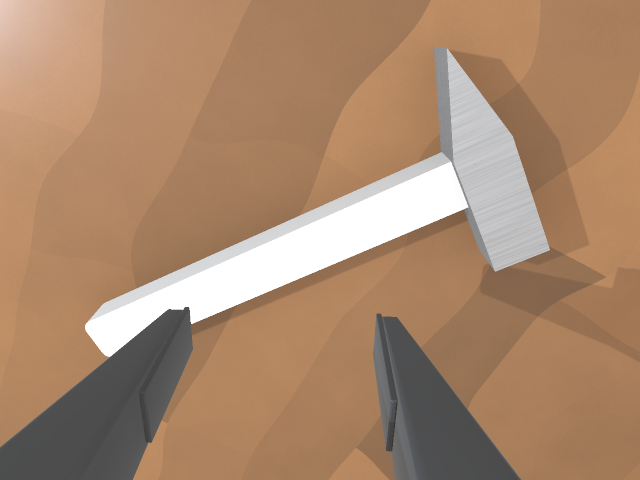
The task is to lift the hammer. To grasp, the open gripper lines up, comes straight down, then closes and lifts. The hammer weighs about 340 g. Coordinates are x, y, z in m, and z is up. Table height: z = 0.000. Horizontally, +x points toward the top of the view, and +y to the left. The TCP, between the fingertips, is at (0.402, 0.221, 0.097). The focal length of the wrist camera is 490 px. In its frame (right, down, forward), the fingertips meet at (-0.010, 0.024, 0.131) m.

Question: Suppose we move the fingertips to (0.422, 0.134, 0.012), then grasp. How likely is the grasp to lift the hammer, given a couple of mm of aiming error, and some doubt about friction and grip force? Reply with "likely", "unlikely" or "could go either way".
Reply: unlikely
